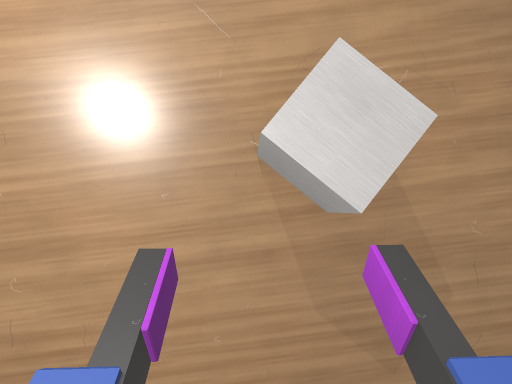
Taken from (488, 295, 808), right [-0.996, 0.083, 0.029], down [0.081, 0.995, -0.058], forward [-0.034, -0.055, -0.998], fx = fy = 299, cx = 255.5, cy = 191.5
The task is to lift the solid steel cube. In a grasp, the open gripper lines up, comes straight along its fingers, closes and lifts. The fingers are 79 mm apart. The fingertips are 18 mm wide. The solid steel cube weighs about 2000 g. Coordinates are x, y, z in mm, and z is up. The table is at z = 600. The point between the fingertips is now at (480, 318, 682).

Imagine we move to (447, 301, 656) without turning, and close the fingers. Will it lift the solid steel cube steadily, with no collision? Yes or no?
No

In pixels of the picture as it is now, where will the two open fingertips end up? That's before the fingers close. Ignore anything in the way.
(251, 215) and (405, 213)

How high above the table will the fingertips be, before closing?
56 mm

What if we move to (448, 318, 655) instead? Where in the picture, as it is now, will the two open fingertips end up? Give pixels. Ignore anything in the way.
(251, 248) and (405, 245)

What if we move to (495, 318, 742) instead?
(34, 321) and (405, 313)

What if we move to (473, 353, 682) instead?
(199, 350) and (391, 345)

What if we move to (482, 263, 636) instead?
(184, 152) and (320, 151)
